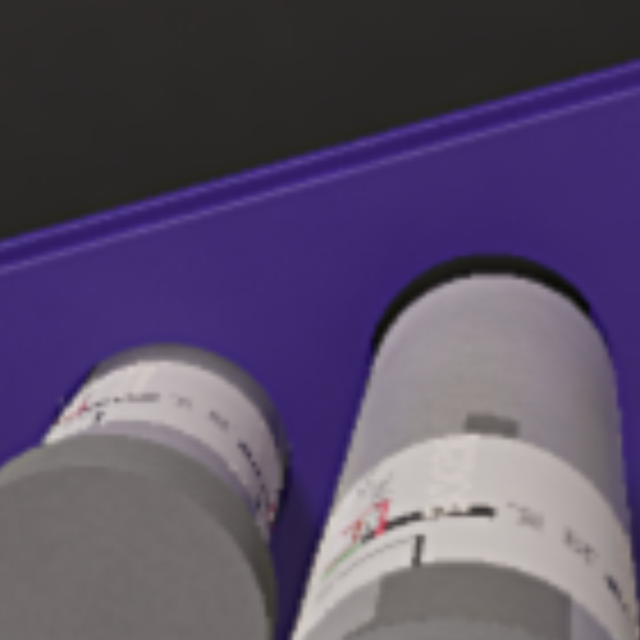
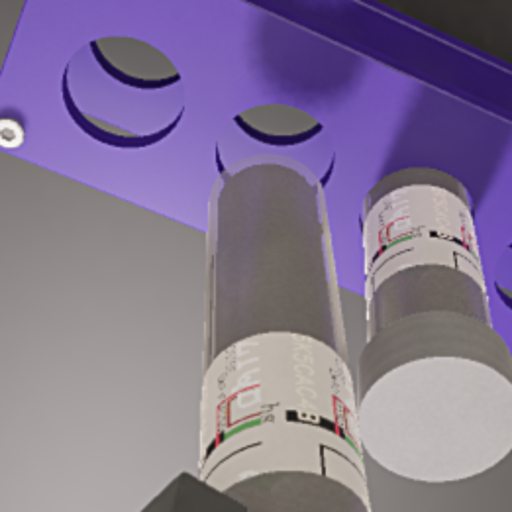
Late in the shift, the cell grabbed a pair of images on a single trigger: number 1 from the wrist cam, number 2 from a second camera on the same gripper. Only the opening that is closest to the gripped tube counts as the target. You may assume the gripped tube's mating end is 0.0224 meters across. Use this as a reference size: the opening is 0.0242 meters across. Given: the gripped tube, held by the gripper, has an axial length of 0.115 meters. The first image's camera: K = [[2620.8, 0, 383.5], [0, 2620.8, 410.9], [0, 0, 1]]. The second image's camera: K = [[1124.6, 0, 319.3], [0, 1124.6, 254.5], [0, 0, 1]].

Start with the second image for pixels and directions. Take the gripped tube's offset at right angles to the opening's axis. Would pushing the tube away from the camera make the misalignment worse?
Yes
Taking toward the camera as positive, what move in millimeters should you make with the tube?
1.1 mm
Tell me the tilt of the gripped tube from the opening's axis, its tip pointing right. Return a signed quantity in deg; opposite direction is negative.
-4
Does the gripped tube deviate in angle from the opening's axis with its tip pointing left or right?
left
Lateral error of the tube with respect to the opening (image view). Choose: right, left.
Left
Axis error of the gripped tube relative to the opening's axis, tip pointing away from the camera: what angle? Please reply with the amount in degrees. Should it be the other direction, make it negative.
1
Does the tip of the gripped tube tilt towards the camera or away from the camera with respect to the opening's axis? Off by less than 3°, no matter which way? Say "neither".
neither
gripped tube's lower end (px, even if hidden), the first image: [493, 393]
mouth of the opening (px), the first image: [489, 375]
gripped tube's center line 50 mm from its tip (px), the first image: [477, 559]
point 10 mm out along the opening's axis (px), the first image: [491, 394]
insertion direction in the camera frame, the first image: [0.01, -0.19, 0.98]
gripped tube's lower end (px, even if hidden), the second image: [267, 203]
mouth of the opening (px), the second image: [274, 157]
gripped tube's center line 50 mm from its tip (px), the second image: [275, 364]
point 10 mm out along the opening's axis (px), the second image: [272, 182]
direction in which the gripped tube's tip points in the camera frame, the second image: [-0.07, -0.54, 0.84]
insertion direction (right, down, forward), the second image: [0.01, -0.55, 0.84]
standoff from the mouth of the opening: 16.4 mm
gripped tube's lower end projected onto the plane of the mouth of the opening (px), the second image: [271, 162]
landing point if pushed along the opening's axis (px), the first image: [488, 363]
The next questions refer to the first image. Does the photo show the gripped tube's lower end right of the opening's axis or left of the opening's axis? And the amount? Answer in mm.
left, 0.1 mm
